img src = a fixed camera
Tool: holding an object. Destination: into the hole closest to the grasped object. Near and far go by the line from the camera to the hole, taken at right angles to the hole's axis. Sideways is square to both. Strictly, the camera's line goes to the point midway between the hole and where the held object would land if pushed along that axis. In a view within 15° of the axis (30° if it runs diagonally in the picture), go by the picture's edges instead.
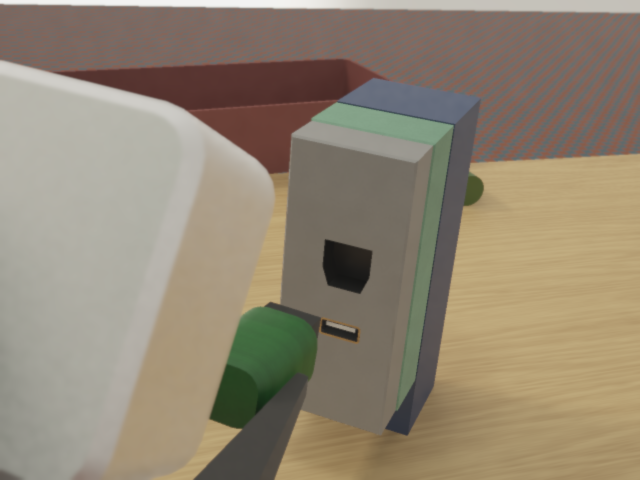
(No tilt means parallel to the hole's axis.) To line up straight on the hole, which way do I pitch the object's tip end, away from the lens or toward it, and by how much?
Toward the lens, 5.9°
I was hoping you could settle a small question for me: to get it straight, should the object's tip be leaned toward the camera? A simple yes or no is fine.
Yes
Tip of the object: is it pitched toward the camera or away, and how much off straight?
Away, 5.9°
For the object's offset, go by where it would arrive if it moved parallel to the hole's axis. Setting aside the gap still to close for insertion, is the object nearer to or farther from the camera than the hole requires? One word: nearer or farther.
farther
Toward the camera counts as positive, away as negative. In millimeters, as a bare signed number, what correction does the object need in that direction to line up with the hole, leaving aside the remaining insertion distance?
1.8
